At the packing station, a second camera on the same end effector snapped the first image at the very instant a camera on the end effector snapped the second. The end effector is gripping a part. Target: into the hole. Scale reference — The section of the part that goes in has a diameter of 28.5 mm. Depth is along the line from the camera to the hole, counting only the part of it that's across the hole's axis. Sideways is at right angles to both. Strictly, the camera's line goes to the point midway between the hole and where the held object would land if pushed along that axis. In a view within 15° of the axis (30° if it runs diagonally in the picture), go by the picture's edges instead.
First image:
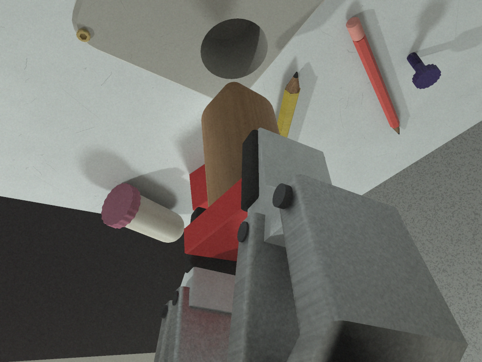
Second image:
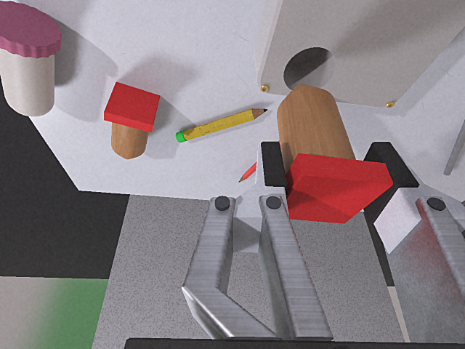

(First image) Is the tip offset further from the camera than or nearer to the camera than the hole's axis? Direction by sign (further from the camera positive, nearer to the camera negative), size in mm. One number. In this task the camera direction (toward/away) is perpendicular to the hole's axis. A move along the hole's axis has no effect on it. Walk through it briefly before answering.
The first image: tip at (233, 89), hole at (234, 51)
The second image: tip at (300, 90), hole at (309, 72)
Let g be the gap along the axis, d the offset away from the first image's camera, and s the offset to the right in the first image
s ≈ -4.4 mm
In the first image it looks 14.4 mm out along the axis: 0.58 g + 0.81 d + 0.02 s = 14.4
In the second image it looks -6.7 mm across the axis (right is positive): -0.98 d + 0.17 s = -6.7
Solving: g = 16.5 mm, d = 6.1 mm
So: 6.1
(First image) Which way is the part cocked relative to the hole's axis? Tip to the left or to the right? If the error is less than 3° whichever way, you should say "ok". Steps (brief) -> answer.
Tip at (233, 89)
20 mm back along its center line: (238, 125)
If it were straight, that would be at (241, 124)
The difference has a component of 2.2 px to the left
At about 2.61 px/mm, that's 2.2 / 2.61 = 0.8 mm
Its rear end leans asin(0.8 / 20) = 2° that way, so its tip points to the right
So: ok
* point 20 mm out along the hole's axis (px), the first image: (242, 81)
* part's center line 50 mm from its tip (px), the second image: (317, 164)
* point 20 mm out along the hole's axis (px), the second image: (315, 95)
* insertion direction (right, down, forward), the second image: [-0.01, -0.83, 0.55]
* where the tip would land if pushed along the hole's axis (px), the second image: (296, 72)
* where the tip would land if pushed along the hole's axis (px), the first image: (227, 65)
